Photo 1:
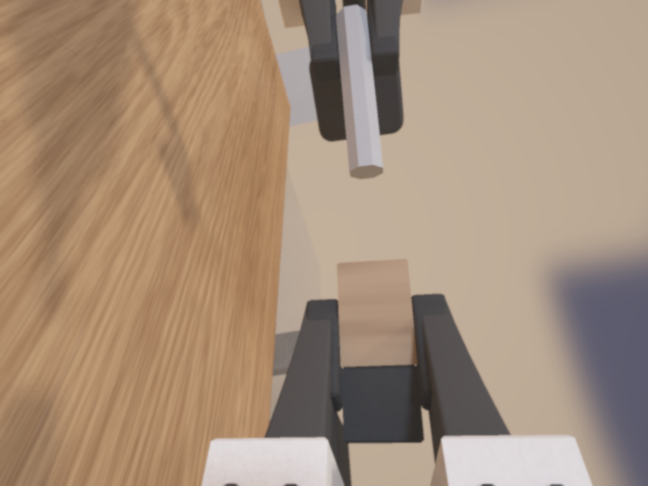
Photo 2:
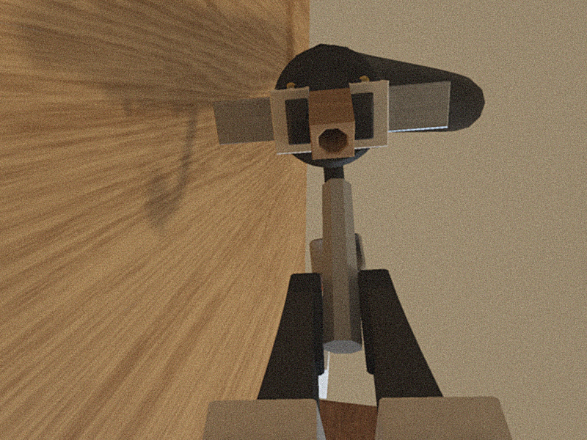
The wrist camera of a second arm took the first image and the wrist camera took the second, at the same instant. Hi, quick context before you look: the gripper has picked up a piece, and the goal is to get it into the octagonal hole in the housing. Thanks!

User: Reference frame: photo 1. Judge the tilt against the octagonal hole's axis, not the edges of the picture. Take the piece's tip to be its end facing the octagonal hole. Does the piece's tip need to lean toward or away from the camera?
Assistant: It needs to lean toward the camera.

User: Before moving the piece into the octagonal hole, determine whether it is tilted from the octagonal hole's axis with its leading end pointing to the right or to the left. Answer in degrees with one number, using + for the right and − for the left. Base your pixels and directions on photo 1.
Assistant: 2

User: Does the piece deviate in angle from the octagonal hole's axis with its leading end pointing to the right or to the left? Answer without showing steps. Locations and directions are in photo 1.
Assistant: right

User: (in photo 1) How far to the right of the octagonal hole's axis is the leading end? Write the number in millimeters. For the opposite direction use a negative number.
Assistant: 0.1

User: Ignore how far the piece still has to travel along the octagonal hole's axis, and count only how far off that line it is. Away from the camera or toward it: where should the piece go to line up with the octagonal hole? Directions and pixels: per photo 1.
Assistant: Toward it

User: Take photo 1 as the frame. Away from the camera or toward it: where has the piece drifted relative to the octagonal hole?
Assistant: Away from it
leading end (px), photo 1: (366, 172)
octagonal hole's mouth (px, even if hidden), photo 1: (372, 268)
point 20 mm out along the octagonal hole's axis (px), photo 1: (366, 186)
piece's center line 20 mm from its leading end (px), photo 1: (359, 100)
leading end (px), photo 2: (336, 188)
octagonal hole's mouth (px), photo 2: (332, 141)
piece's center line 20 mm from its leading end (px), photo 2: (338, 247)
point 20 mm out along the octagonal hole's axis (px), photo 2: (335, 181)
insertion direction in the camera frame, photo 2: [0.02, -0.74, 0.67]
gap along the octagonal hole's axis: 24.7 mm
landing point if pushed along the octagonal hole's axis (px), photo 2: (332, 137)
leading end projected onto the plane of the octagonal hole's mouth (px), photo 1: (372, 270)

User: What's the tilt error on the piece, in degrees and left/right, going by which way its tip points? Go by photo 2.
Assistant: 2° right
